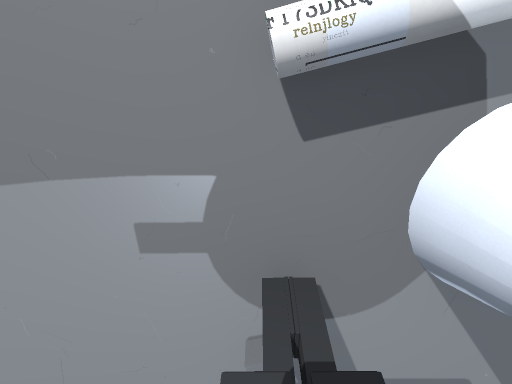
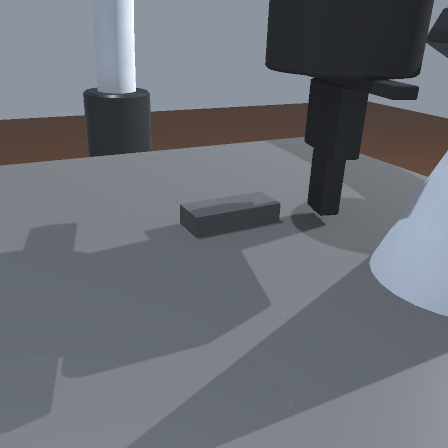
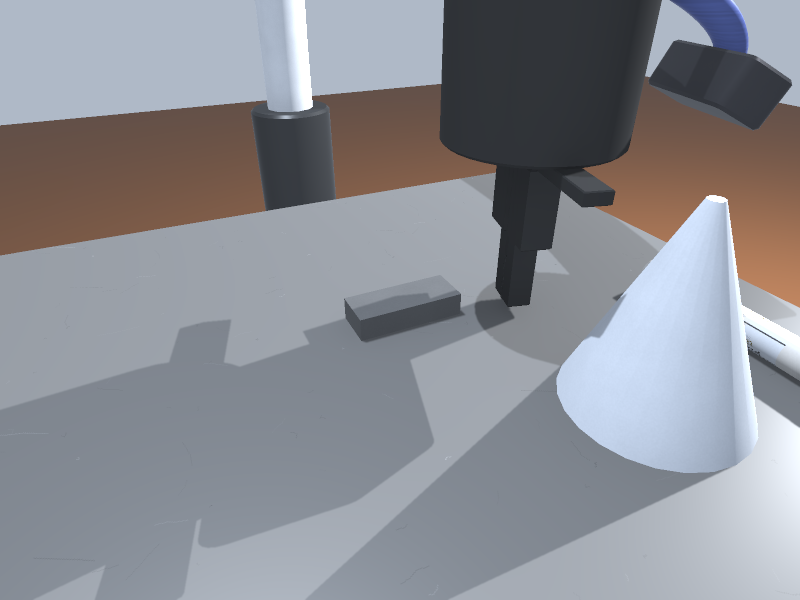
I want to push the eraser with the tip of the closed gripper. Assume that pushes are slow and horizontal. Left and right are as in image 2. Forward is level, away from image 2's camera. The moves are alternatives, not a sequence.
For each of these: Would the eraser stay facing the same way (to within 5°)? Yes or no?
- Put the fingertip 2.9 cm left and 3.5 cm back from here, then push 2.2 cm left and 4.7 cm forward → No
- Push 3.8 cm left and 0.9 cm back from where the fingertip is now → Yes
